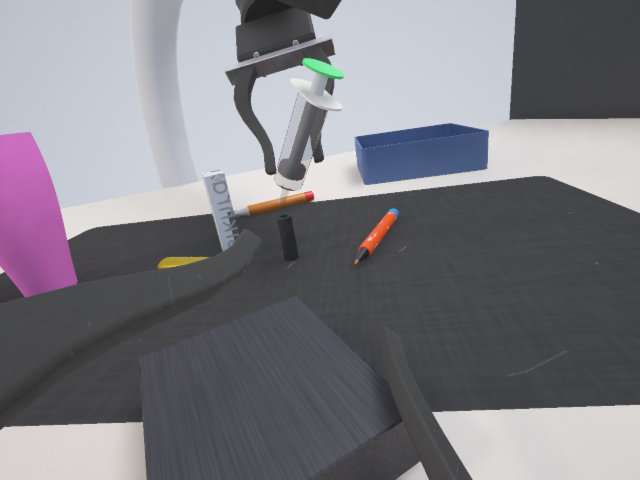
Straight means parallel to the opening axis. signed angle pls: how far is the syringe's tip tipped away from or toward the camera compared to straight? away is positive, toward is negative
+21.8°

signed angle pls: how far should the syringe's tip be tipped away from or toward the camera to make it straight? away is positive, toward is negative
-21.8°

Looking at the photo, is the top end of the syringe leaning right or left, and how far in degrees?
Right, 23.2°
